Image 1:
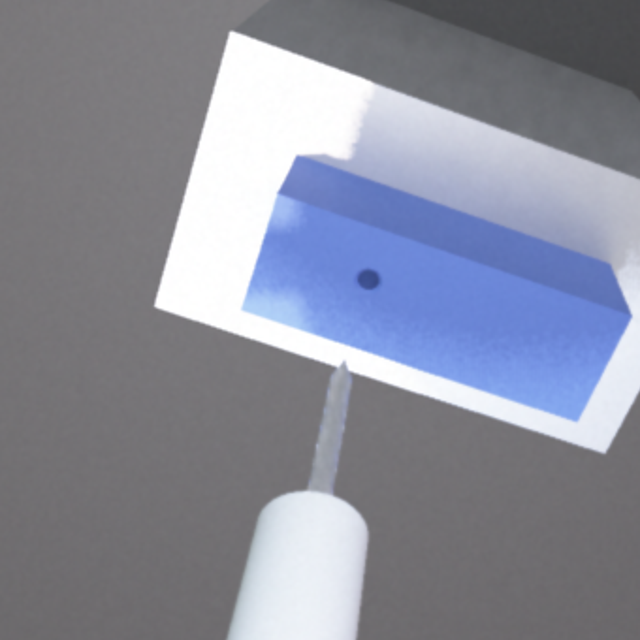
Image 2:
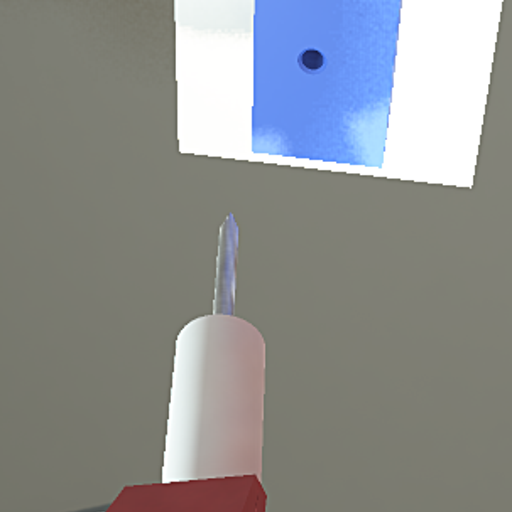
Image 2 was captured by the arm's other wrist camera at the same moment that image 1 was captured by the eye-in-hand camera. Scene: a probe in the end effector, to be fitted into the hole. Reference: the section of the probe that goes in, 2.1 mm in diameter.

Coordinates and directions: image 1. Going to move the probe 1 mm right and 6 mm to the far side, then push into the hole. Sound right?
No. Swing the probe's back end 7° to the near side, pivoting on its tip. Then make that move, and push it straight in.
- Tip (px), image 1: (344, 360)
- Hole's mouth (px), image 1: (368, 281)
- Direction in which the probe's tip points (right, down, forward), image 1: [0.06, -0.51, 0.86]
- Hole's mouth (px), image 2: (312, 61)
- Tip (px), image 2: (230, 213)
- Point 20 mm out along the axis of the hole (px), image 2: (292, 148)
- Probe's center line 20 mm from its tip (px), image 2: (222, 331)
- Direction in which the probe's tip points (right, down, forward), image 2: [-0.06, -0.70, 0.72]
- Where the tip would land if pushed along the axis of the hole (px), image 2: (269, 70)
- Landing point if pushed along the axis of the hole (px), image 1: (366, 241)
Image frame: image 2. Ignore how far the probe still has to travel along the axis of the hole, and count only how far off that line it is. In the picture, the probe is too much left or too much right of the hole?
Too much left
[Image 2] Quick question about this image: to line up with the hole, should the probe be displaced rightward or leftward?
It should be displaced rightward.
